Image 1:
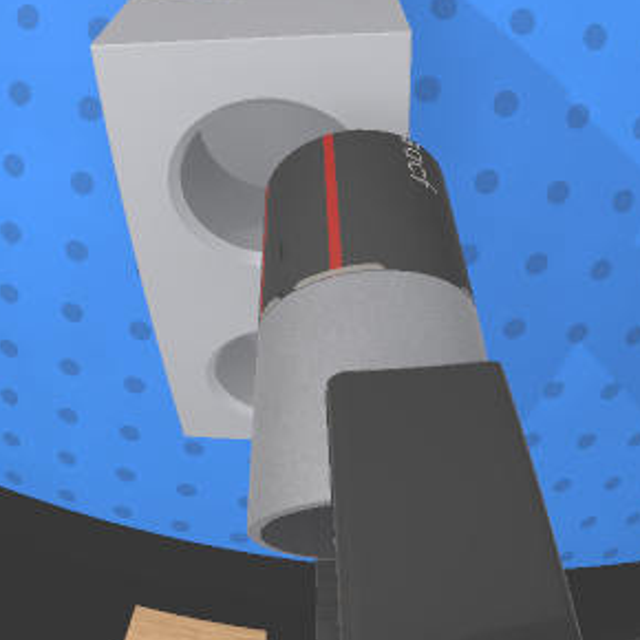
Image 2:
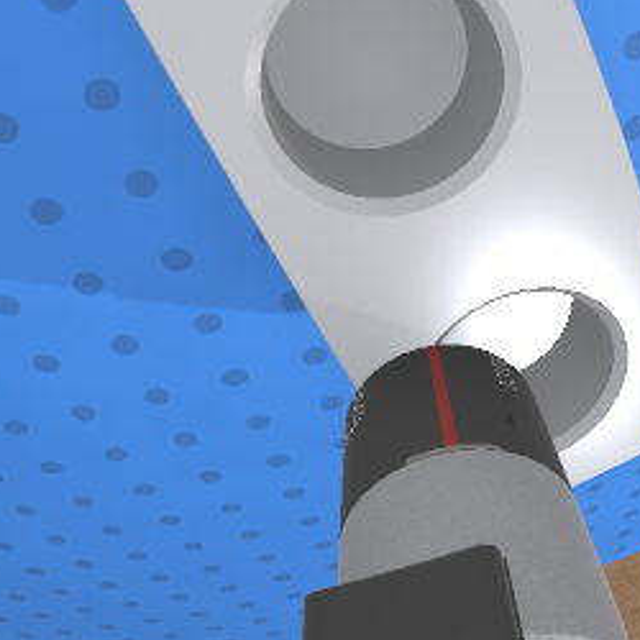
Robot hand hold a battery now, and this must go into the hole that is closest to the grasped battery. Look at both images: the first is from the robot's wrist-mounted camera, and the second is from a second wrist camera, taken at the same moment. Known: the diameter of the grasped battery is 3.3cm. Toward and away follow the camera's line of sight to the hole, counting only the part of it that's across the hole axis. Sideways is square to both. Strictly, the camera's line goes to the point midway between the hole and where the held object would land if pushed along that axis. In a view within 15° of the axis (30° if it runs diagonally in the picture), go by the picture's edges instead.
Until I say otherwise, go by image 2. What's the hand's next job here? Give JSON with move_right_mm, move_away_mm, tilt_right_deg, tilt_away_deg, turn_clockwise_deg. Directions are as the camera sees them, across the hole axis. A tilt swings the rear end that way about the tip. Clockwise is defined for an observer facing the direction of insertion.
{"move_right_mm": 15.8, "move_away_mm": -0.6, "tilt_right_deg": 2, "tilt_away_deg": 9, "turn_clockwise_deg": 0}
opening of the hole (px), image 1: [269, 190]
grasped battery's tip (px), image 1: [355, 198]
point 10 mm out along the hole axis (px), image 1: [265, 223]
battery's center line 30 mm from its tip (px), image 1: [368, 336]
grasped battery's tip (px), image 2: [441, 429]
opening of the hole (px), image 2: [525, 385]
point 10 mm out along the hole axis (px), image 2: [541, 421]
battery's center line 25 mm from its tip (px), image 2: [457, 523]
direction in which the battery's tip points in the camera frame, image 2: [0.07, -0.25, 0.97]
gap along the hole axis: 2.5 mm
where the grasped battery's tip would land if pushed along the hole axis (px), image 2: [439, 420]
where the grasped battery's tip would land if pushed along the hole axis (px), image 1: [354, 190]

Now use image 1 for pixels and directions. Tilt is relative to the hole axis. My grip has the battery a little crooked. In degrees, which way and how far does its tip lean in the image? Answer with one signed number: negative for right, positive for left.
2°

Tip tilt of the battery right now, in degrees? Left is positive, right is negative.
+2°
